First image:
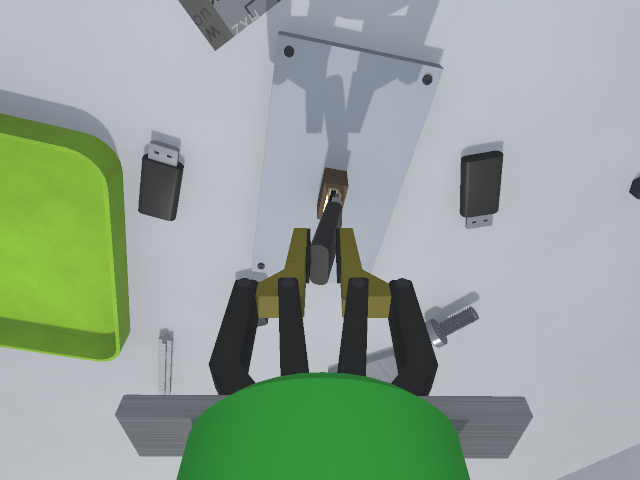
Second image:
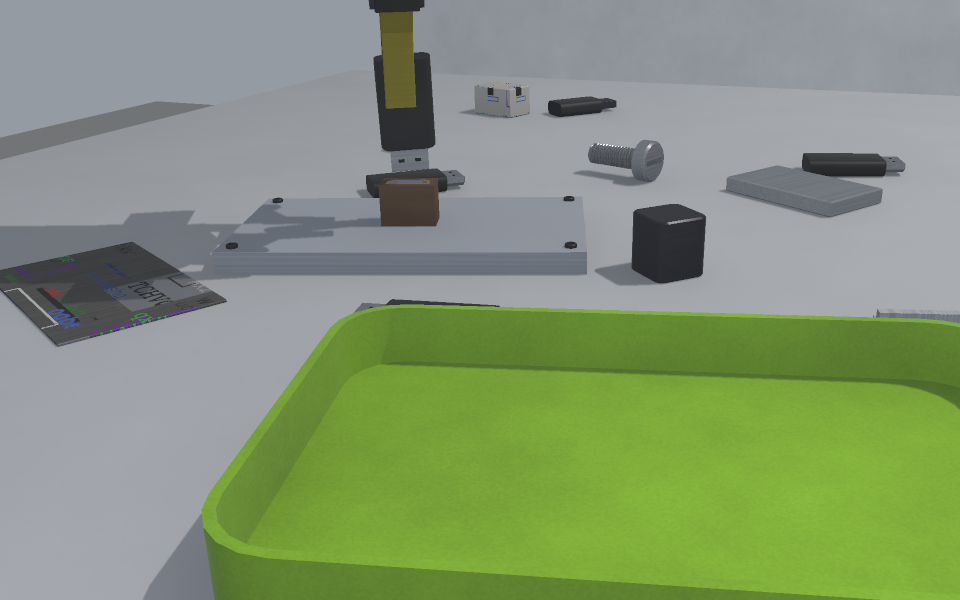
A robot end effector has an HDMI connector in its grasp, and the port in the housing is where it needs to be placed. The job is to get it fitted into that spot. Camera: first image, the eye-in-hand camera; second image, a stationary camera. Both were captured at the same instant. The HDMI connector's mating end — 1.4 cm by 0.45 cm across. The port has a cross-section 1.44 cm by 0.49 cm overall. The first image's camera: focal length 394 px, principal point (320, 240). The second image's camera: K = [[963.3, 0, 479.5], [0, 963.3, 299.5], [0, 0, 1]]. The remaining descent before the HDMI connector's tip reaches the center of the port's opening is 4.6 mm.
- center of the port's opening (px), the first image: (332, 203)
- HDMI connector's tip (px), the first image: (337, 210)
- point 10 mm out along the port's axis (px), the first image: (332, 214)
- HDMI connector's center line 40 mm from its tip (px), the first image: (320, 261)
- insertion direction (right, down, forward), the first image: [0.01, -0.60, 0.80]
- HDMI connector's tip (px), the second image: (410, 168)
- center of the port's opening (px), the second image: (408, 181)
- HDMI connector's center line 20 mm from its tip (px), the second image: (406, 118)
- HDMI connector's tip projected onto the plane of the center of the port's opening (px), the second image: (411, 180)
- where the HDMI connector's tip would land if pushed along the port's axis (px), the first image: (336, 205)
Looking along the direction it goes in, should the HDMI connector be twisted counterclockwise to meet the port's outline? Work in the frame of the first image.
No.
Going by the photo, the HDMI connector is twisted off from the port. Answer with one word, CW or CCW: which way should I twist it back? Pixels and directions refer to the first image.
CW
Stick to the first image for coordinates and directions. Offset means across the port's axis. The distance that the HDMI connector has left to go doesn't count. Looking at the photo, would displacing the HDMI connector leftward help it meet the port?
Yes
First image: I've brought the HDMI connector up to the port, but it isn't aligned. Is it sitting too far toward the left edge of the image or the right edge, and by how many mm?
The right edge, 2.2 mm
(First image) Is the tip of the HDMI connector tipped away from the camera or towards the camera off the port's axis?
away
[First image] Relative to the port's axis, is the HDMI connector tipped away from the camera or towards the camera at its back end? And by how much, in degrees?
towards, 2°
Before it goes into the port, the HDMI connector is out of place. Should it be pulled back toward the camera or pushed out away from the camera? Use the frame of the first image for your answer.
Pulled back
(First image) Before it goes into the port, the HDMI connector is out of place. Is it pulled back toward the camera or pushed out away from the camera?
Pushed out
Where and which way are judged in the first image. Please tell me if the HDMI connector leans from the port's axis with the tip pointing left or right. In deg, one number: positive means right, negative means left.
+11
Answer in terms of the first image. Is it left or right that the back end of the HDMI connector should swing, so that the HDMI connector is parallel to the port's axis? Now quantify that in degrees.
right, 11°
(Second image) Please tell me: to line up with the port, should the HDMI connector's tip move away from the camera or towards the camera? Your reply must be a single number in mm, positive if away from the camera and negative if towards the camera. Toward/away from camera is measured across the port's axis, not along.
-2.3
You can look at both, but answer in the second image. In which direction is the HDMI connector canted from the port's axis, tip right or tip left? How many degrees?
right, 1°
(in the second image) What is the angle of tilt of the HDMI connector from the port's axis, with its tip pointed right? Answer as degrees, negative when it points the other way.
+1
